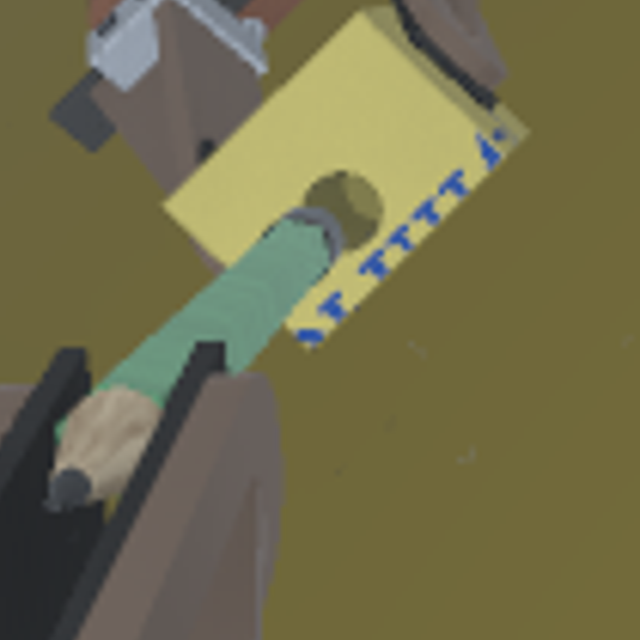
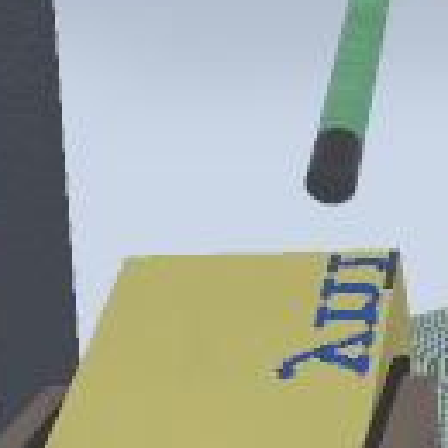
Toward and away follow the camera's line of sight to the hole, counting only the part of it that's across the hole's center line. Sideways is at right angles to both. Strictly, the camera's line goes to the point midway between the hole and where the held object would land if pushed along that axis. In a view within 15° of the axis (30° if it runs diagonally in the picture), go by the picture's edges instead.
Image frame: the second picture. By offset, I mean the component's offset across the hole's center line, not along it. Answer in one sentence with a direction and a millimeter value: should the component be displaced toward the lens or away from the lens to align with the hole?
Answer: It should be displaced 0.9 mm toward the lens.

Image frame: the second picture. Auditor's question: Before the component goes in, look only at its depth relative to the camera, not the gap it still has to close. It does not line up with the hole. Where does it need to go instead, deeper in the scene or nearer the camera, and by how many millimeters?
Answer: Nearer the camera, 0.9 mm

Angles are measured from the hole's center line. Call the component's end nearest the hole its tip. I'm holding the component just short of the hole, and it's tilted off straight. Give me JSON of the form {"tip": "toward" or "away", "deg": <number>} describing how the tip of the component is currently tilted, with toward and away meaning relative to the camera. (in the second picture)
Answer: {"tip": "toward", "deg": 3}

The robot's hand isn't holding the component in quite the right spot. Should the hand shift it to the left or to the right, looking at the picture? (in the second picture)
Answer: It should shift it to the right.

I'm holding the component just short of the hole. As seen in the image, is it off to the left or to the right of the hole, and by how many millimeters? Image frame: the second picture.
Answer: To the left, 1.2 mm

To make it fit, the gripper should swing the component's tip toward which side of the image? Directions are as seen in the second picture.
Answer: Left

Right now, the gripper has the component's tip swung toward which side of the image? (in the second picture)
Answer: Right
